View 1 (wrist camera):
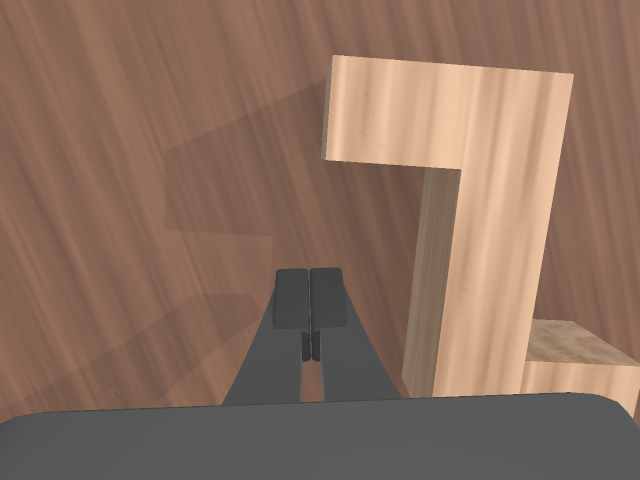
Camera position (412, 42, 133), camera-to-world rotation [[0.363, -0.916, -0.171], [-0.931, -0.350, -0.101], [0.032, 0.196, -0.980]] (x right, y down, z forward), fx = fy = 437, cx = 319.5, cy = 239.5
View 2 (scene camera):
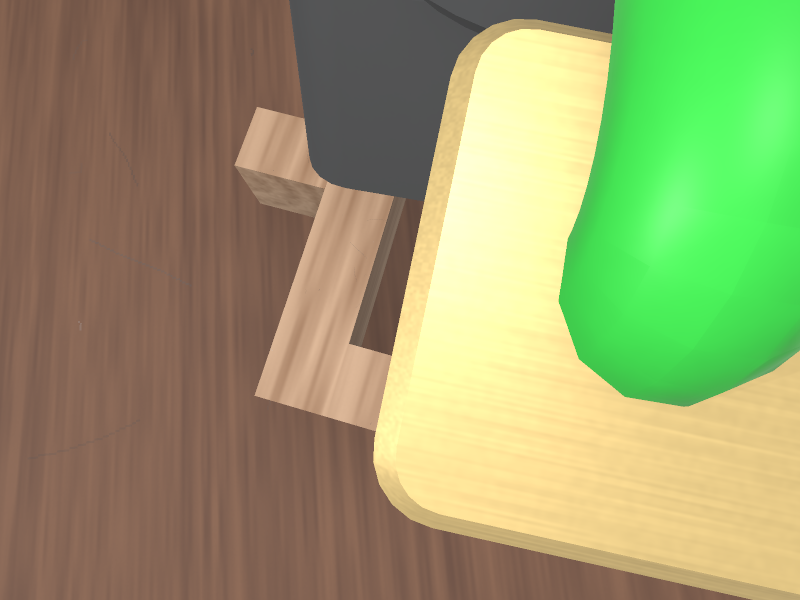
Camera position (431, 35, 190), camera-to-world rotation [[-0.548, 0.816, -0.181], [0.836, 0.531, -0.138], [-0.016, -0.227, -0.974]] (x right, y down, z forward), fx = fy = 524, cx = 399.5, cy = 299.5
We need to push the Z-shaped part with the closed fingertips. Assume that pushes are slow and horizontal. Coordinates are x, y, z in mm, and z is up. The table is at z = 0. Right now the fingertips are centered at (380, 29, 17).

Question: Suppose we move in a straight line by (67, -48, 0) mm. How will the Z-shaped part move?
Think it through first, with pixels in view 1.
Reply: The push goes from (309, 282) to (570, 116).
In view 1, it goes mostly right.
The center of mass is at (471, 254).
The push's line passes above the center of mass.
Pushing right, above the center of mass, turns it clockwise.
Answer: It slides, and turns clockwise by about 30° (seen from above).

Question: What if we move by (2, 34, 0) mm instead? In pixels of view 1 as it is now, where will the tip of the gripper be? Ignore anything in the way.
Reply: (191, 233)
